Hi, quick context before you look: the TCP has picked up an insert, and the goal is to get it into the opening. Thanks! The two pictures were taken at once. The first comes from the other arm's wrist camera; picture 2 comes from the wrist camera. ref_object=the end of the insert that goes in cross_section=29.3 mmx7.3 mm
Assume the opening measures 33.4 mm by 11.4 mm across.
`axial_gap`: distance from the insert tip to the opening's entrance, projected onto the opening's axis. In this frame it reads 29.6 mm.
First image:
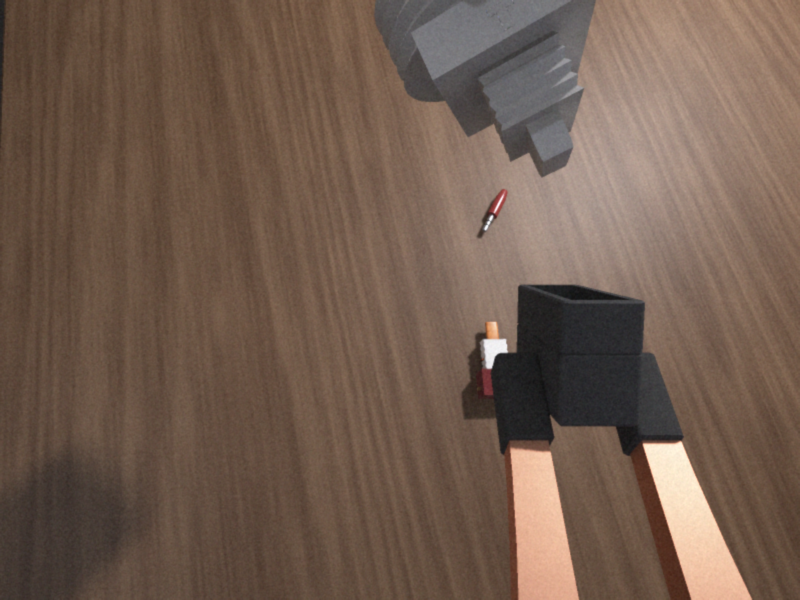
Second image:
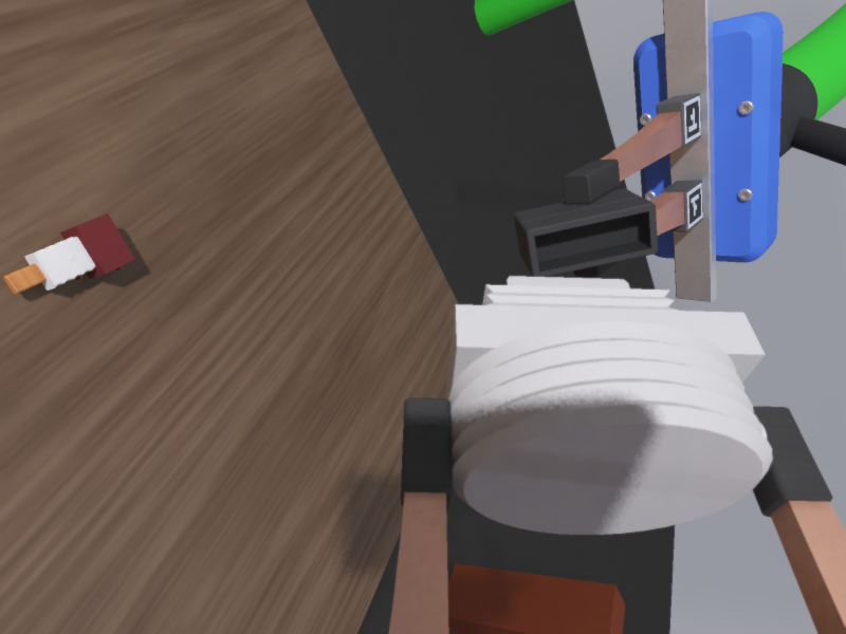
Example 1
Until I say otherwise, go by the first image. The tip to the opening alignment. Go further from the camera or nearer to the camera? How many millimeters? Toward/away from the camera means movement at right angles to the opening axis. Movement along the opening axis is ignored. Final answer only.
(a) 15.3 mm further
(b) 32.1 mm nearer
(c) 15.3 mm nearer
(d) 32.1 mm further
c

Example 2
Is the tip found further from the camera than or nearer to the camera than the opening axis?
Further

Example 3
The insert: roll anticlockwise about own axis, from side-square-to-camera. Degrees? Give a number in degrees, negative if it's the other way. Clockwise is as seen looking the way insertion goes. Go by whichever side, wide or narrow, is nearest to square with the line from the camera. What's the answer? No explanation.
5

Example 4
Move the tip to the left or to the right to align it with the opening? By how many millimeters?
4.5 mm right

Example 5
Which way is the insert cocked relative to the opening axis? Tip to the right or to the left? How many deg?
25° right

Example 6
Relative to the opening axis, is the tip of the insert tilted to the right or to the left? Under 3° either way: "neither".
Right

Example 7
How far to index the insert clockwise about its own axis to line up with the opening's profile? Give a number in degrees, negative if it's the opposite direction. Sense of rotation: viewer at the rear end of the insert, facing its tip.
-14

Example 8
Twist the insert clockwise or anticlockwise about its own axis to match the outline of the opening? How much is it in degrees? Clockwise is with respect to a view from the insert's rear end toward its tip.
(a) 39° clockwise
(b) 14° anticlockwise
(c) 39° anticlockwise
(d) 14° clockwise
b
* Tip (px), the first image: [555, 164]
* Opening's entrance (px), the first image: [571, 291]
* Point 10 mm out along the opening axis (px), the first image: [573, 245]
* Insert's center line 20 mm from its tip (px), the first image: [521, 89]
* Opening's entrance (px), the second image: [593, 242]
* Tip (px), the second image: [563, 287]
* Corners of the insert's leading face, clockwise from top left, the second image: [509, 276], [623, 279], [615, 298], [505, 295]
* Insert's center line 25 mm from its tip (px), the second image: [581, 369]
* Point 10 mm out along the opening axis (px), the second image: [603, 252]
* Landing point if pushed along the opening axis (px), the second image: [539, 253]
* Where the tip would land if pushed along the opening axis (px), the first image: [551, 285]

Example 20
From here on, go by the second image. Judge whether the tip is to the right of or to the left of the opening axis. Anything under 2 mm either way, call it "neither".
Left

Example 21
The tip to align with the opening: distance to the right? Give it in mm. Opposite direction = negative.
15.7
